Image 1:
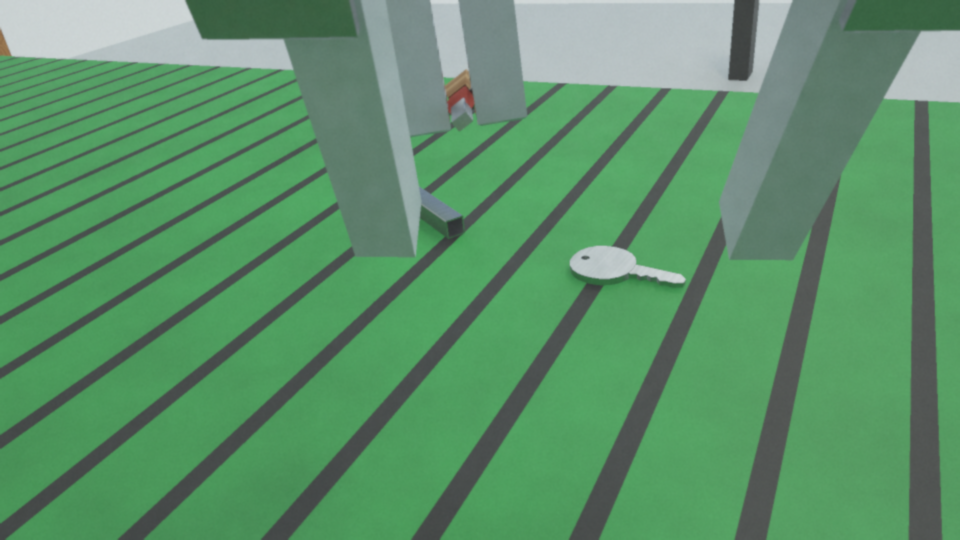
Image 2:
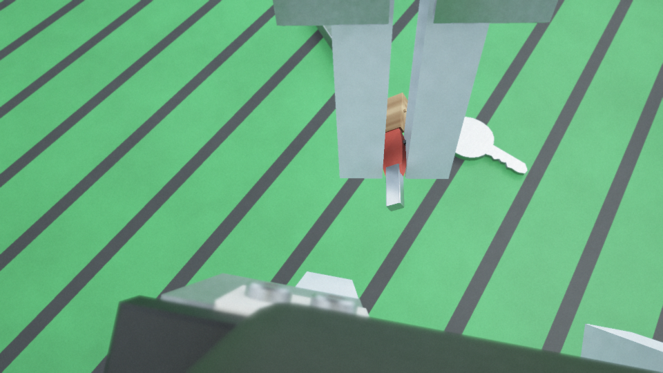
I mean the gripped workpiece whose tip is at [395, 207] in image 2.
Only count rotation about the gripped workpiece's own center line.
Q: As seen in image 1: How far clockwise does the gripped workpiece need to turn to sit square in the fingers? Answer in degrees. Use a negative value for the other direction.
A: 29
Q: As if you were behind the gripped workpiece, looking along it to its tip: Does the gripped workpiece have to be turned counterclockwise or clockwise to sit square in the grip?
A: counterclockwise
